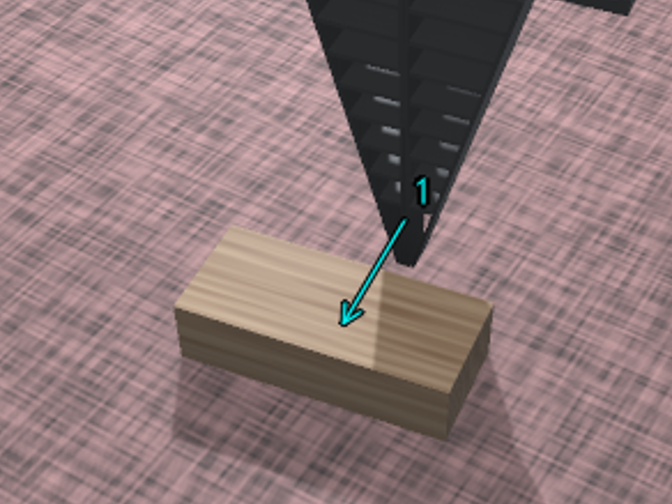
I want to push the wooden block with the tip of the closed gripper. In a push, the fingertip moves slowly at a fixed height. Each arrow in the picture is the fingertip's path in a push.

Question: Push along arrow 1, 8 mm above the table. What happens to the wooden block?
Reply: It slides along with almost no turn.
